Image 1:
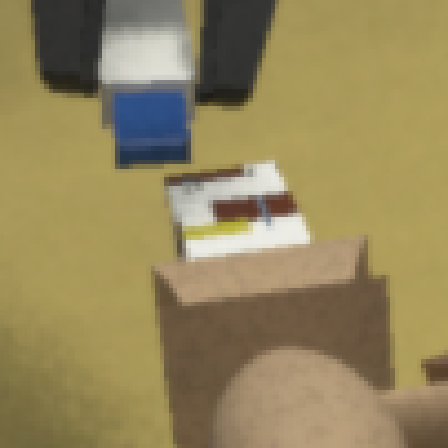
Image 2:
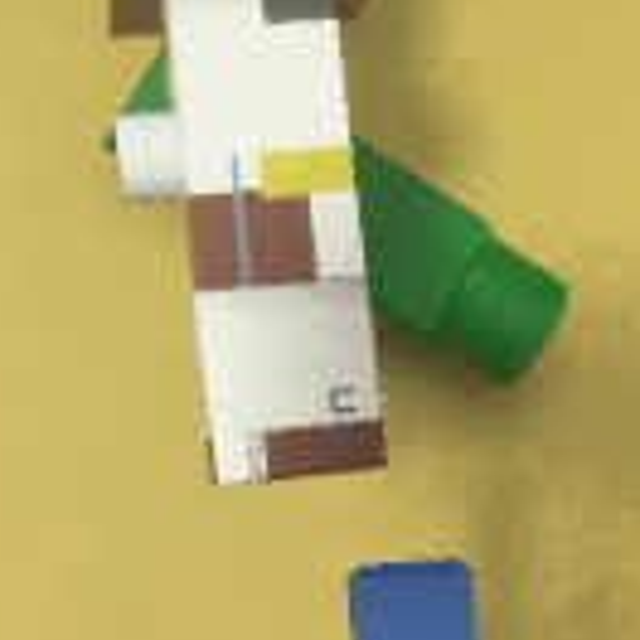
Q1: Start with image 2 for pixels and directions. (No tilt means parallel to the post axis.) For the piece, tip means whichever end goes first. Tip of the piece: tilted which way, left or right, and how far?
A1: 3° to the right
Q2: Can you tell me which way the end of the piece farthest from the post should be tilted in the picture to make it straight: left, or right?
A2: Right
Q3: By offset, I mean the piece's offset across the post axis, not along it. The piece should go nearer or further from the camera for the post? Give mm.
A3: Nearer, 3.0 mm.
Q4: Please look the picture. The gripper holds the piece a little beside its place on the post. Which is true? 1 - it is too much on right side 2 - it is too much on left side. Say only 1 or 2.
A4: 2
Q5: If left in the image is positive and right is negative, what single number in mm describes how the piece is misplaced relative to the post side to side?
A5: +8.9 mm
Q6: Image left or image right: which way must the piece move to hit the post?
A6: Image right
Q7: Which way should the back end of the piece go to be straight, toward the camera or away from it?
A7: Away from the camera, by 2°.
